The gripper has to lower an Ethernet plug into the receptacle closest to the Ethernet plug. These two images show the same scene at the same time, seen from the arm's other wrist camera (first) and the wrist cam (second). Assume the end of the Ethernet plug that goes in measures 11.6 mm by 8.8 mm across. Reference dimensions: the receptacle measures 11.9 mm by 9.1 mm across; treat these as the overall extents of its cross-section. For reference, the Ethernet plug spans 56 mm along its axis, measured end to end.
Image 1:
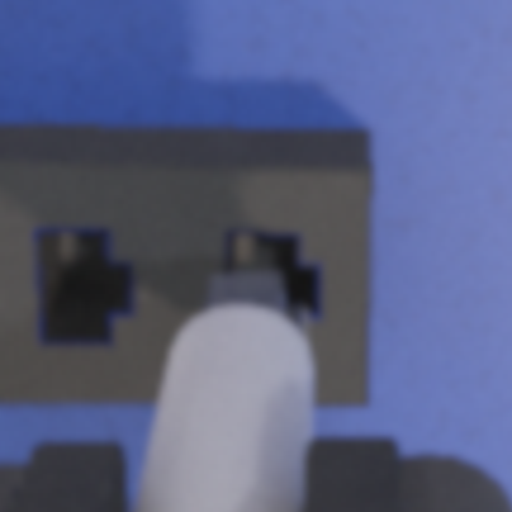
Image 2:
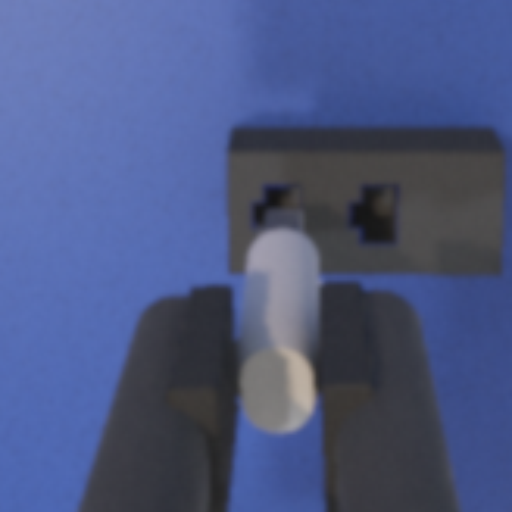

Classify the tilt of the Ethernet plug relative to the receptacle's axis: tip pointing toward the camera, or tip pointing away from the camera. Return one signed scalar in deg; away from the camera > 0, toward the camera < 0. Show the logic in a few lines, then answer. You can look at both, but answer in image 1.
Tip at [249, 330]
30 mm back along its center line: [233, 457]
If it were straight, that would be at [232, 456]
The difference has a component of 1.4 px away from the camera
At about 11.5 px/mm, that's 1.4 / 11.5 = 0.1 mm
Its back end leans asin(0.1 / 30) = 0° that way
Final answer: 0
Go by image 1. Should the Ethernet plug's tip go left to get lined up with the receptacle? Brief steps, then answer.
Tip at [249, 330], receptacle at [264, 290]
Gap along the axis ≈ 12.0 mm
Pushed straight in, it lands at [255, 291]
Its miss has a component of 8.4 px left
Scale that way ≈ 9.85 px/mm
Offset = 8.4 / 9.85 = 0.9 mm
Final answer: No
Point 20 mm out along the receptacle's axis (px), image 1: [255, 359]
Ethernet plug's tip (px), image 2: [285, 238]
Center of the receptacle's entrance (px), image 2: [282, 215]
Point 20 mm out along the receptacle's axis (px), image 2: [279, 255]
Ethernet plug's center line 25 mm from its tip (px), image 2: [282, 295]
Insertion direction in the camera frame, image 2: [0.02, -0.20, 0.98]
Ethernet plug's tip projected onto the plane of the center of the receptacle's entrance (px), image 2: [286, 214]
